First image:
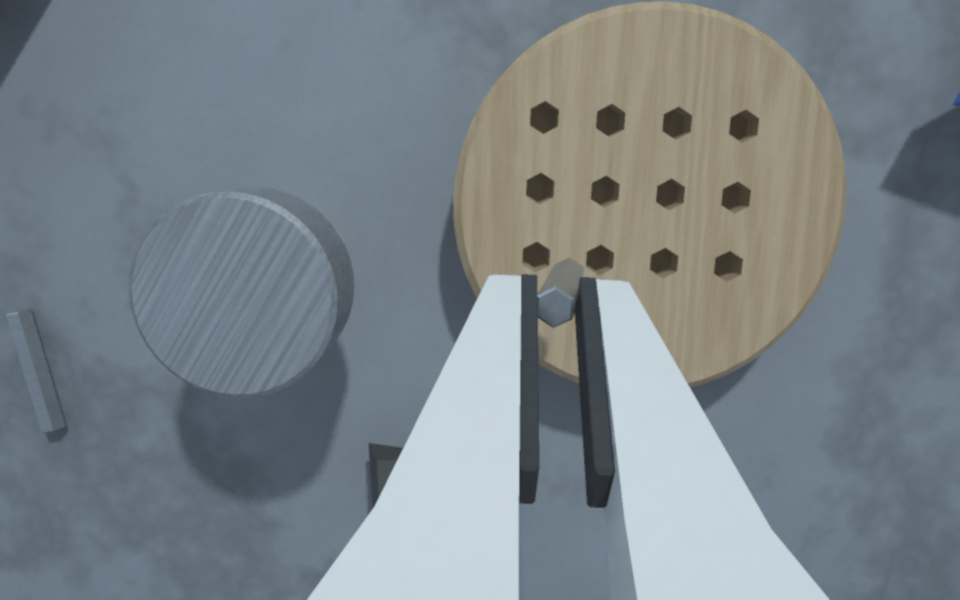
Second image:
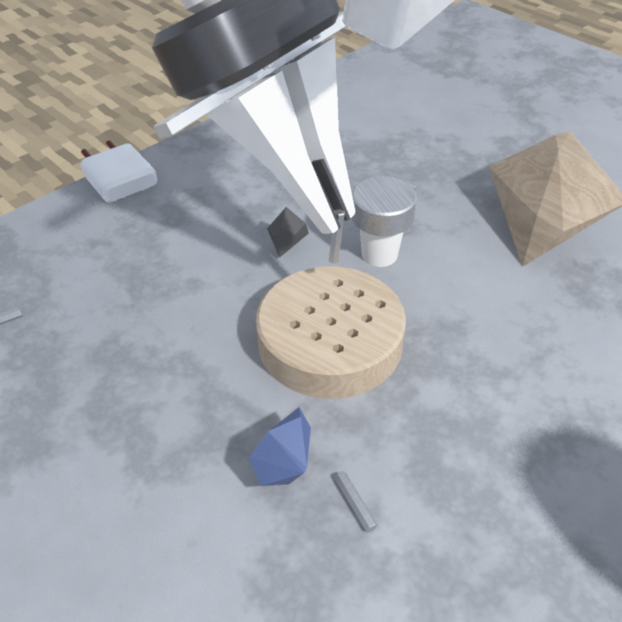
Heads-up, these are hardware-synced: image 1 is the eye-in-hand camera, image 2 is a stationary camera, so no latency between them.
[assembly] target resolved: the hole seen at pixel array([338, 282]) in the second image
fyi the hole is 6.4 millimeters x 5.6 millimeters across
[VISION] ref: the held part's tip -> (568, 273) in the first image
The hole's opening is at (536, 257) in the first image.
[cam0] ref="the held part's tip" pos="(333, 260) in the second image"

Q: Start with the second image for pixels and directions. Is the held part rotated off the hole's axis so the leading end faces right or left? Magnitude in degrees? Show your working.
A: Leading end at (333, 260)
30 mm back along its center line: (339, 212)
If it were straight, that would be at (334, 216)
The difference has a component of 4.9 px right
At about 2.0 px/mm, that's 4.9 / 2.0 = 2.4 mm
Its tail end leans asin(2.4 / 30) = 5° that way, so its leading end points left
Answer: Left, 5°
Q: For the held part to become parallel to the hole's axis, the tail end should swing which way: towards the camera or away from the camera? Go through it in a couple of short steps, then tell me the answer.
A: If it were straight, the held part would be seen about 48° from end-on
It's seen about 55° from end-on
Its tail end leans 55 - 48 = 7° away from the camera, so its leading end points towards the camera
Answer: Towards
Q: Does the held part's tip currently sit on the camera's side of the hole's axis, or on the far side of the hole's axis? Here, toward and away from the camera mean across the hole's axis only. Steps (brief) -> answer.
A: Leading end at (333, 260), hole at (338, 282)
Gap along the axis ≈ 20.0 mm
Pushed straight in, it lands at (333, 288)
Its miss has a component of 5.2 px towards the camera
Scale that way ≈ 1.26 px/mm
Offset = 5.2 / 1.26 = 4.1 mm
Answer: Camera's side
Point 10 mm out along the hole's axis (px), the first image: (538, 264)
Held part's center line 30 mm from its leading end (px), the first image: (554, 307)
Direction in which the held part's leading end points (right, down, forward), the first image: [0.18, -0.19, 0.96]
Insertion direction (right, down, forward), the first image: [0.03, -0.20, 0.98]
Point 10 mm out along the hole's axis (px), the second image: (338, 269)
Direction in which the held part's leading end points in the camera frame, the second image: [-0.08, 0.77, 0.63]
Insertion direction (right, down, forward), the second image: [0.01, 0.70, 0.72]
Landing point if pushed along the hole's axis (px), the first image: (560, 257)
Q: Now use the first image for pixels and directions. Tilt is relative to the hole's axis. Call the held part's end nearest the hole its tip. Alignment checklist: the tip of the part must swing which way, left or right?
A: left
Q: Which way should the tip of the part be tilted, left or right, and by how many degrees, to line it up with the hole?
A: Left, 8 degrees
